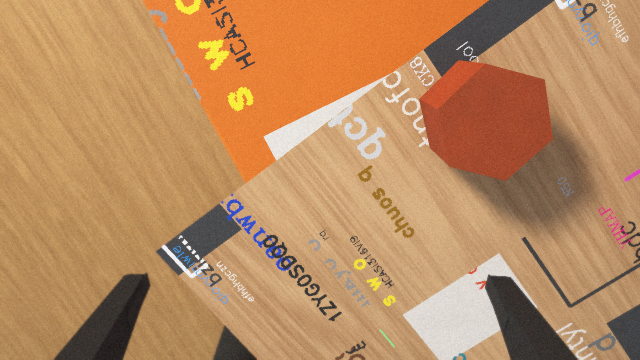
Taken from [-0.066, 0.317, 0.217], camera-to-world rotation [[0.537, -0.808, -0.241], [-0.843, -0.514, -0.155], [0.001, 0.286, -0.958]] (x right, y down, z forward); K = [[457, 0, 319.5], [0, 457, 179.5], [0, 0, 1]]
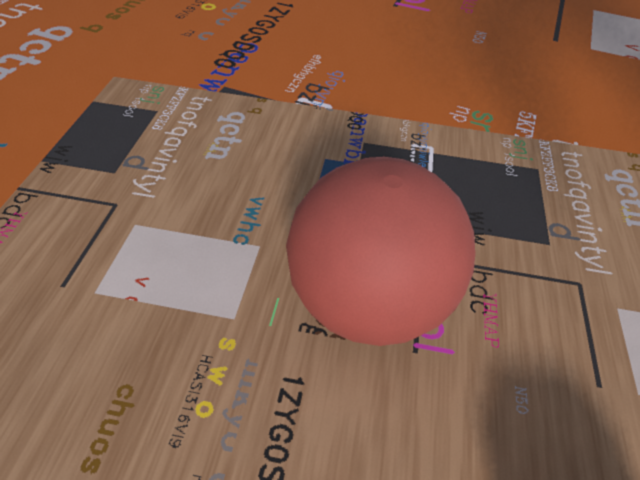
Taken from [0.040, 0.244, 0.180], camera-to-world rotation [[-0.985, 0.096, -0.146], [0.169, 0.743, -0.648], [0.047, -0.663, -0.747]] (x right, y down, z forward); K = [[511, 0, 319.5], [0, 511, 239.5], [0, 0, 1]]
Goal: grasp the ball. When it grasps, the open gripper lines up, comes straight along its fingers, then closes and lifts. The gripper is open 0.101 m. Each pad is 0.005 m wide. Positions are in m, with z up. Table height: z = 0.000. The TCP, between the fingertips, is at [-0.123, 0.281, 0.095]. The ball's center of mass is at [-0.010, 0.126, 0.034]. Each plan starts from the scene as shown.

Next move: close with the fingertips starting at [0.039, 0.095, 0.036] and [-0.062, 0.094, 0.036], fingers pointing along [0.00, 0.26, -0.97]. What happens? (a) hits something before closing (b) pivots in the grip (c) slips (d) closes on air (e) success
c

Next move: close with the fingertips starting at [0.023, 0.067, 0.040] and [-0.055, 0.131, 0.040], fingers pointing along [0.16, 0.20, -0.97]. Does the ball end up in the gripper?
No.

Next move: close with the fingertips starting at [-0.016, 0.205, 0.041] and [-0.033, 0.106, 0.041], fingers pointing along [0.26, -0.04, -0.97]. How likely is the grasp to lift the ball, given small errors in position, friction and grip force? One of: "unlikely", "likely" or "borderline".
unlikely

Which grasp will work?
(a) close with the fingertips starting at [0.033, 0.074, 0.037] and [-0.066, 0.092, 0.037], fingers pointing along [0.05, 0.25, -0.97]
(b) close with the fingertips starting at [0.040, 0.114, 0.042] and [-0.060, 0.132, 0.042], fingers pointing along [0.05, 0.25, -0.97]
(b)
